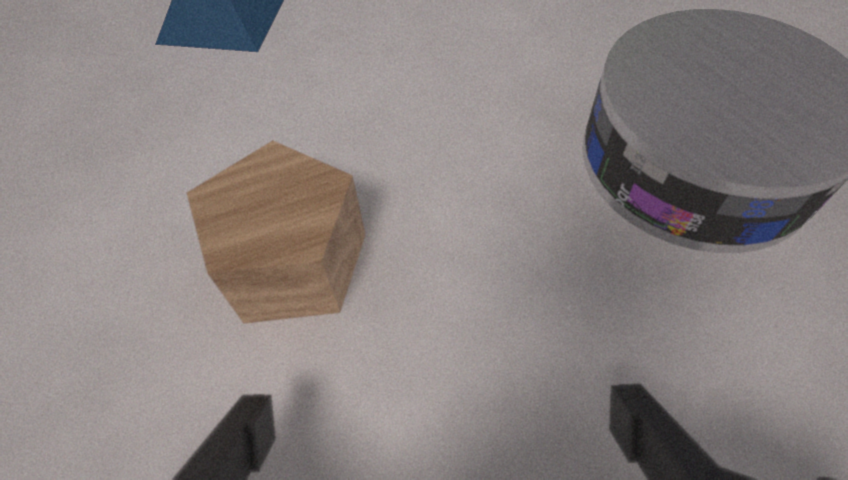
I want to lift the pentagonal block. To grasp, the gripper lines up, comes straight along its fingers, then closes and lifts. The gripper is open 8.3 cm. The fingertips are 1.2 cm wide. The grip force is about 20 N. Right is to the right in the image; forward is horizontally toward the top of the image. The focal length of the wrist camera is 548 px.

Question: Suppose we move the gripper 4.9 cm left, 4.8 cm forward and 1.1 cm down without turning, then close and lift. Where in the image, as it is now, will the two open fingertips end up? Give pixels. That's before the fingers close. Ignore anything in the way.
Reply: (153, 274) and (415, 266)

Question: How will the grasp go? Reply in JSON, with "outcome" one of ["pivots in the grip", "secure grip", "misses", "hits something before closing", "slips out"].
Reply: {"outcome": "secure grip"}

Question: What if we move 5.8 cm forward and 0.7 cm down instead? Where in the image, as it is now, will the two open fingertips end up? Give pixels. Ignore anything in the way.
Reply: (307, 238) and (569, 229)
